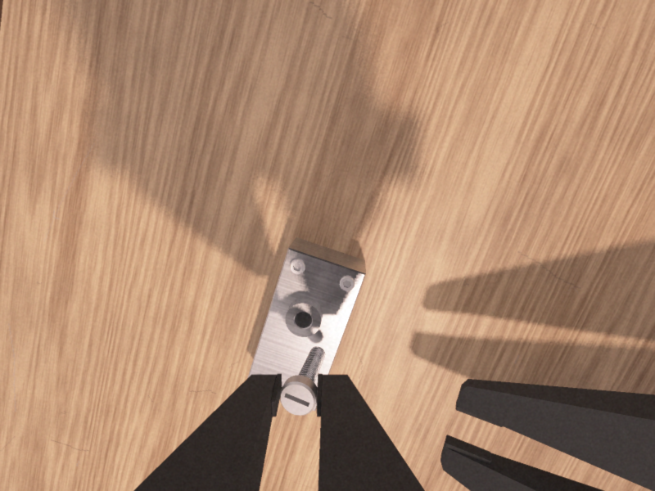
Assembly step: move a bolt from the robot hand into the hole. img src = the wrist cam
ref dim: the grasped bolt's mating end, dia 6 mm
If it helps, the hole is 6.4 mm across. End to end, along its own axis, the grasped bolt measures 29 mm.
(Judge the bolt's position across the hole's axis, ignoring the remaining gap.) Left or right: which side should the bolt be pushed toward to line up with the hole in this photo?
left
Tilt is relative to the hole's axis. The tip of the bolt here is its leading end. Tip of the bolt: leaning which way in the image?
Right
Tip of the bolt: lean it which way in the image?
Left
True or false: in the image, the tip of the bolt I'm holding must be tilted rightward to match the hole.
False
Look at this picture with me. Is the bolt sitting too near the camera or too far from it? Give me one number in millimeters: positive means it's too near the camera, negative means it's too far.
-10.7 mm
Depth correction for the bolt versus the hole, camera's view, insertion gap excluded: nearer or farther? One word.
nearer
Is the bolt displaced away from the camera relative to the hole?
Yes
